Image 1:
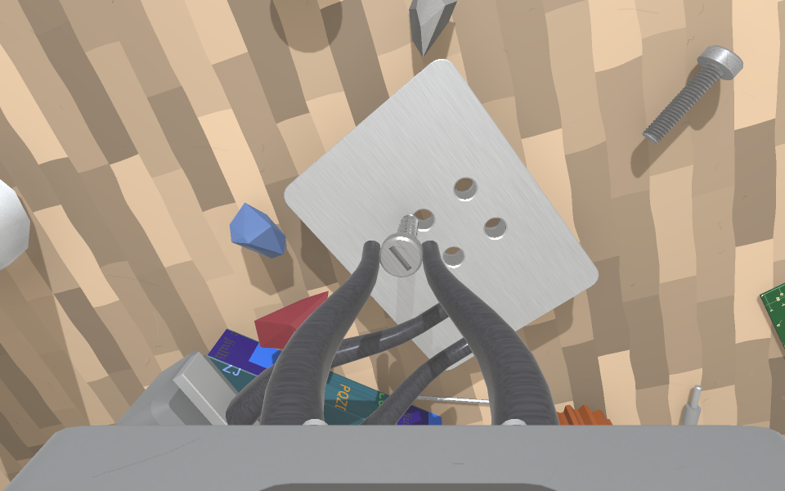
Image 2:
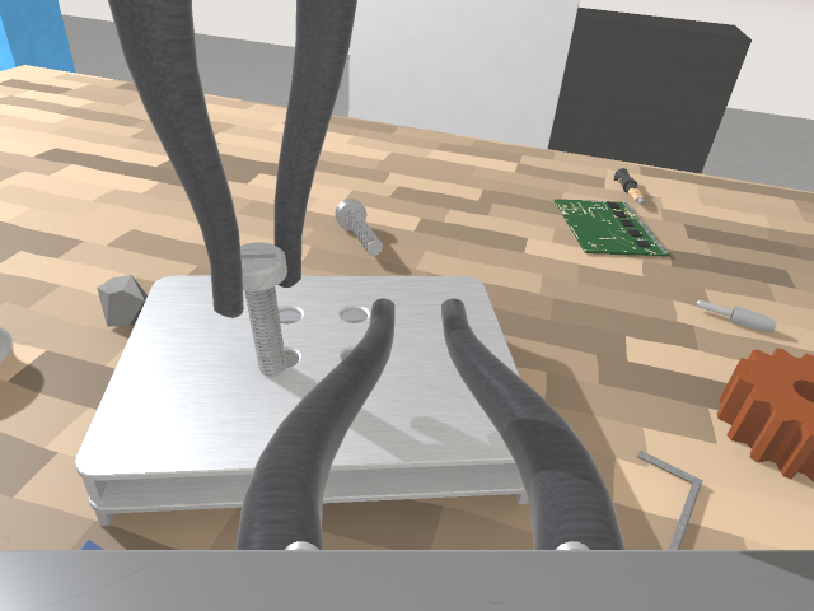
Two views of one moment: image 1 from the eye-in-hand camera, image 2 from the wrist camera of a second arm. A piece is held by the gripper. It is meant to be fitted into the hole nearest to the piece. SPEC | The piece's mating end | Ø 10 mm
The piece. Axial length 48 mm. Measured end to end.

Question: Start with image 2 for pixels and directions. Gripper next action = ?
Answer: Tilt the piece's back end 3° to the right, pivoting on its tip. Move the piece 4 mm to the right and 6 mm further from the camera. Then push it straight in.
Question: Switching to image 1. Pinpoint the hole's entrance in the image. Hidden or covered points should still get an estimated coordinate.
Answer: (423, 220)
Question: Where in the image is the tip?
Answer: (409, 222)
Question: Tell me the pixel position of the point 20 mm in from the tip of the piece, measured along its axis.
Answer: (406, 235)
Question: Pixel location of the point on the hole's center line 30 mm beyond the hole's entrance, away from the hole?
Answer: (424, 241)
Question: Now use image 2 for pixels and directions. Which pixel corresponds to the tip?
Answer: (273, 367)
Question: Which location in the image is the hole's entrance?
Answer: (283, 357)
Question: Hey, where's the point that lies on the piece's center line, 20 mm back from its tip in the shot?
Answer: (266, 325)
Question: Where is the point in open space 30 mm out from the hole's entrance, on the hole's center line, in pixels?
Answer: (279, 290)
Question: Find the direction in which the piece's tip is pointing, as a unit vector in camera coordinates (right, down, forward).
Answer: [-0.02, 0.79, 0.61]
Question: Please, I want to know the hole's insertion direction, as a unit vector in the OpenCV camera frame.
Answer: [-0.07, 0.82, 0.57]
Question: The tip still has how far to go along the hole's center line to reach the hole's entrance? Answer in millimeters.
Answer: 1 mm
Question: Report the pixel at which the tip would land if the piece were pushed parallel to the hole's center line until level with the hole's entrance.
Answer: (273, 368)
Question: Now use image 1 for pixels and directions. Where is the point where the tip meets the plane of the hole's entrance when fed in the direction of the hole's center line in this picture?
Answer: (409, 222)
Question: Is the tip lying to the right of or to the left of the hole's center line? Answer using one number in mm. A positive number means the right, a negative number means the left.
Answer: -7
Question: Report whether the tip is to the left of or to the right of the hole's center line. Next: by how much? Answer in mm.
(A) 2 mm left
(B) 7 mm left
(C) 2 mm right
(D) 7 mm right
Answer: B
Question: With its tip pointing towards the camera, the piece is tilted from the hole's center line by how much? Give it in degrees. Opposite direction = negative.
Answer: -1
